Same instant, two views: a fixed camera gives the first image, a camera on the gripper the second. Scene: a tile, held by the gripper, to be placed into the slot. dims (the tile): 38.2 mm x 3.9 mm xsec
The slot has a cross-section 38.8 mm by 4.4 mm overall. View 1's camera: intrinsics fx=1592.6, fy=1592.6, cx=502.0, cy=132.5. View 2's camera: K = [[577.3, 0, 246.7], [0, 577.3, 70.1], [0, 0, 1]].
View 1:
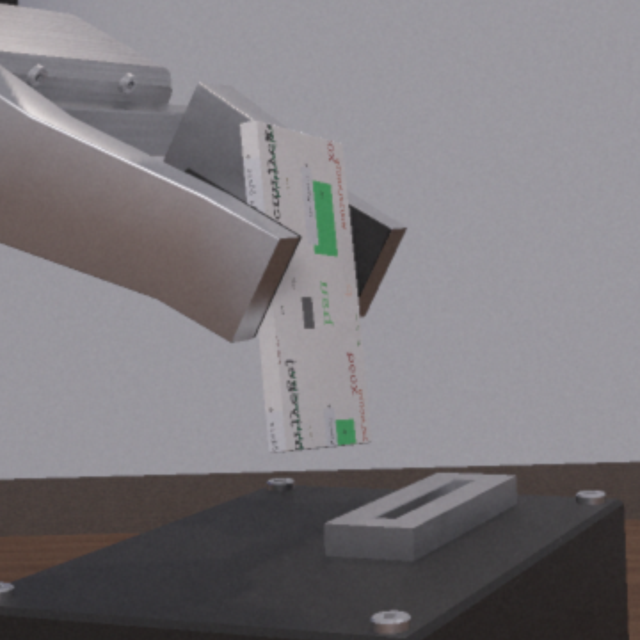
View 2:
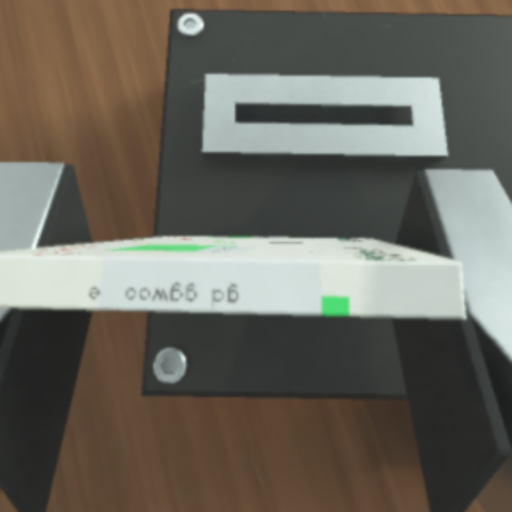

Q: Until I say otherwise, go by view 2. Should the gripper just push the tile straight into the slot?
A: Not yet. Tilt the tile's tail end 7° right and 8° toward the top of the picture, pivoting on its tip. Move the tile 13 mm right and 29 mm toward the top of the picture. Then push it straight in.
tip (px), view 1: [323, 447]
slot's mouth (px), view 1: [426, 497]
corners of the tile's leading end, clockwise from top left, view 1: [269, 453], [286, 451], [372, 442], [356, 444]
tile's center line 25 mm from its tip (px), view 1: [312, 328]
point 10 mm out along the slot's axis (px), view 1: [425, 446]
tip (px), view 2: [267, 248]
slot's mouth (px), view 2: [323, 113]
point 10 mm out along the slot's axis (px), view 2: [330, 98]
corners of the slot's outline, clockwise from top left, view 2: [235, 102], [411, 105], [413, 125], [234, 122]
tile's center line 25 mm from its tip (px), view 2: [255, 255]
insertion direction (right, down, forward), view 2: [-0.01, 0.38, 0.92]
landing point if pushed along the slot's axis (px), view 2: [266, 251]
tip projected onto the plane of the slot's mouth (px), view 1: [324, 480]

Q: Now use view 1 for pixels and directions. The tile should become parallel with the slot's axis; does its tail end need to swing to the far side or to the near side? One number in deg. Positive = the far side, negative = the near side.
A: -9

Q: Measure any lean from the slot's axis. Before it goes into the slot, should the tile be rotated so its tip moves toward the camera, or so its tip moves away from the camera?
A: It should be rotated so its tip moves away from the camera.
